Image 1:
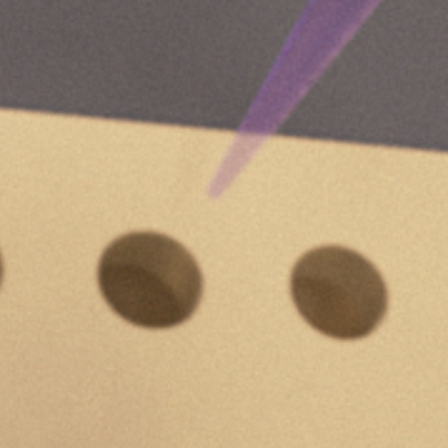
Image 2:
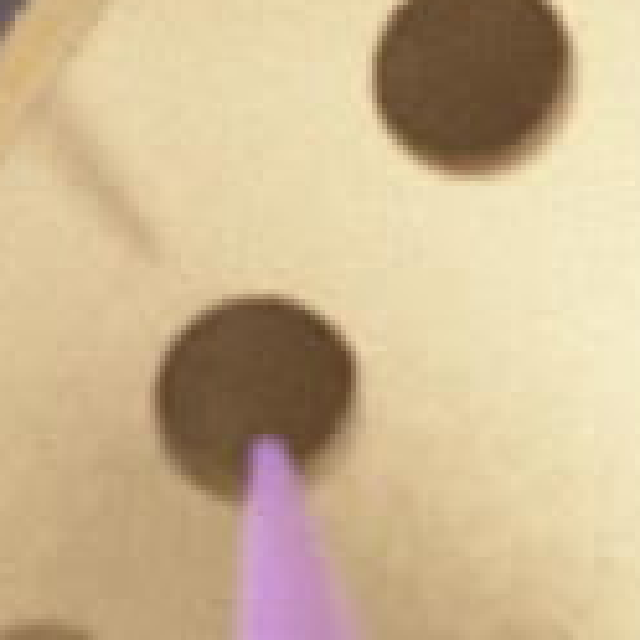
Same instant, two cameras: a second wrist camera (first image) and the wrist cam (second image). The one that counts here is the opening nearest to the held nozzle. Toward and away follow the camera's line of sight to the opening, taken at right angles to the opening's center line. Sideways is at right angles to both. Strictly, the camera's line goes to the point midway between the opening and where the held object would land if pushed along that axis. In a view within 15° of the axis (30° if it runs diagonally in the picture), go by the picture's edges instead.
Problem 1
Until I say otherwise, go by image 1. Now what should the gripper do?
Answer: It's lined up and straight, so slide it straight in.
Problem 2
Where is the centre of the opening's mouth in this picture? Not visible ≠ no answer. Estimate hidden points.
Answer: [150, 279]
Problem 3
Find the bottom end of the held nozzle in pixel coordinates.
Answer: [213, 192]
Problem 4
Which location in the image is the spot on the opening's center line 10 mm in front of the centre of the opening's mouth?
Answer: [191, 219]
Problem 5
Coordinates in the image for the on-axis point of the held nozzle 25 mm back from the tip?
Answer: [333, 14]
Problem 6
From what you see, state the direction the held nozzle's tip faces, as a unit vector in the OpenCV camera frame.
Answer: [-0.45, 0.54, 0.72]
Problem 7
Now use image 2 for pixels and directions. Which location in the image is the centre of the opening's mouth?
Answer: [258, 400]
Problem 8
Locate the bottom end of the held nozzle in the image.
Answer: [269, 454]
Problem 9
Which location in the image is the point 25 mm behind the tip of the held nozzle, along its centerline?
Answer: [295, 625]
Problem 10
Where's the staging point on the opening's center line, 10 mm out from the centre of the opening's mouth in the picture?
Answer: [266, 454]
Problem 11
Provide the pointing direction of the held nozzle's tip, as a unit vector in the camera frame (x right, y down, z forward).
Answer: [-0.10, -0.01, 0.99]
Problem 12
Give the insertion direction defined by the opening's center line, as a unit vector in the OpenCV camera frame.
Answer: [-0.10, 0.00, 0.99]
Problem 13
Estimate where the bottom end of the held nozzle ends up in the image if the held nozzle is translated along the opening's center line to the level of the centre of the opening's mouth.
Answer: [259, 380]
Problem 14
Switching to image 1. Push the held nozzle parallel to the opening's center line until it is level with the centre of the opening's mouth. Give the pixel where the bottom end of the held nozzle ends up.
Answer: [158, 275]
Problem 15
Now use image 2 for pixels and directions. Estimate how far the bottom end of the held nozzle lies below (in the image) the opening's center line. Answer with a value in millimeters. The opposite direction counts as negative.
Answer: -1
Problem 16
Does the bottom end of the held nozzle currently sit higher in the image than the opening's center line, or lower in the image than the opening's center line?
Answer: higher
